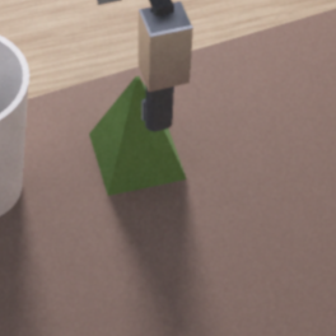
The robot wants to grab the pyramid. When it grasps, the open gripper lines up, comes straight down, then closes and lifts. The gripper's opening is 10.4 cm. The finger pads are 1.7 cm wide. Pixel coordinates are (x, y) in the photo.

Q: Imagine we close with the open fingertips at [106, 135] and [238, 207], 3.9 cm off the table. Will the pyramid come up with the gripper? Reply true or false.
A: false
